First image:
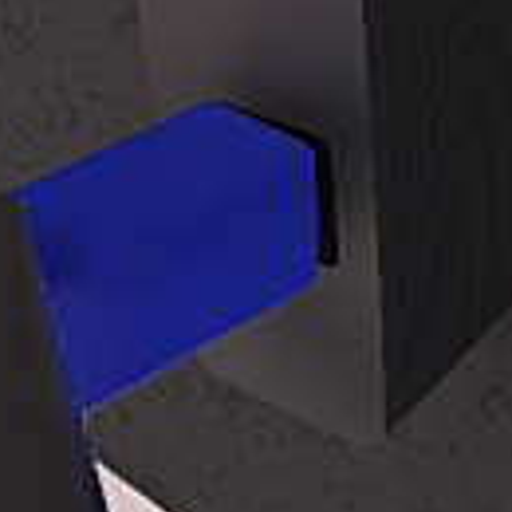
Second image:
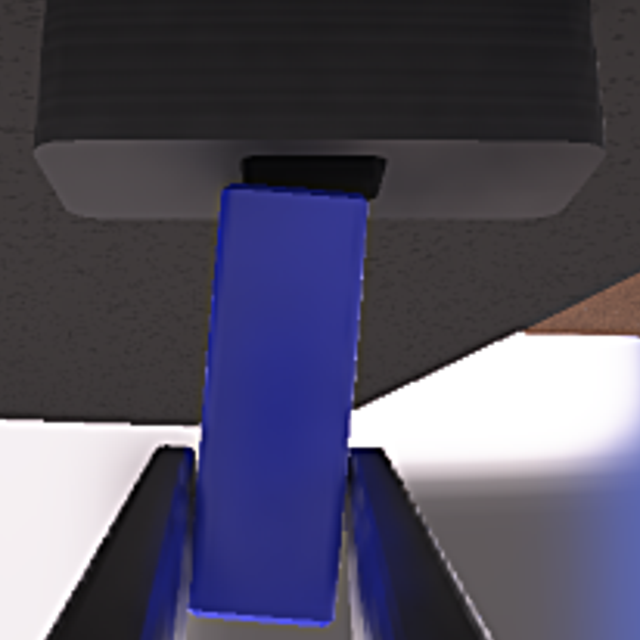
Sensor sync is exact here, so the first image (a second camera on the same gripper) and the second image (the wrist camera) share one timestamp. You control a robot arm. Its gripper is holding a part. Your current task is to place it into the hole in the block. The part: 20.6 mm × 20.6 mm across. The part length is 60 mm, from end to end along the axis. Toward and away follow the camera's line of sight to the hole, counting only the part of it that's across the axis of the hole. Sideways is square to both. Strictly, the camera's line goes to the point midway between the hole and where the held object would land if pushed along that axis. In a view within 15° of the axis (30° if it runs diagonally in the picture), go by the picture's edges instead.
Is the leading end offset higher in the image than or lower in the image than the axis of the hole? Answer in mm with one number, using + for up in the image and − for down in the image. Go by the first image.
0

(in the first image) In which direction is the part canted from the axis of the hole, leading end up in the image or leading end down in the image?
Down

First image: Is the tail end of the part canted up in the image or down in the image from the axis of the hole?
Up

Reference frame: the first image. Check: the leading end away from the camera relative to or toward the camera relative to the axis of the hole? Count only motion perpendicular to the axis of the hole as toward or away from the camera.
Toward

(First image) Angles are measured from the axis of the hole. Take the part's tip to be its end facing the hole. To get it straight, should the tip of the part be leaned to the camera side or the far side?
Lean it 2° to the far side.

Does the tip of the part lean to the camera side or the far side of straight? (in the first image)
It leans to the camera side, by 2°.
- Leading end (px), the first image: [265, 187]
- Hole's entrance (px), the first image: [271, 183]
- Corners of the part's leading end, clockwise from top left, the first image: [213, 101], [315, 149], [317, 275], [220, 221]
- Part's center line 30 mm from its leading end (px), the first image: [79, 284]
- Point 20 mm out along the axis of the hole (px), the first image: [171, 263]
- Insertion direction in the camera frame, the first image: [0.73, -0.44, 0.53]
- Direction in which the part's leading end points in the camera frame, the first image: [0.82, -0.33, 0.47]
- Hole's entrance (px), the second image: [312, 179]
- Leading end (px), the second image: [294, 199]
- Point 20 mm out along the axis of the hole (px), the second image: [313, 309]
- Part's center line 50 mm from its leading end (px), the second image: [266, 540]
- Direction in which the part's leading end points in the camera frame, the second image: [0.08, -0.99, 0.11]
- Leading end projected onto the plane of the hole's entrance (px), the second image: [294, 174]
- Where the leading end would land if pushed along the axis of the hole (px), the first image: [284, 172]
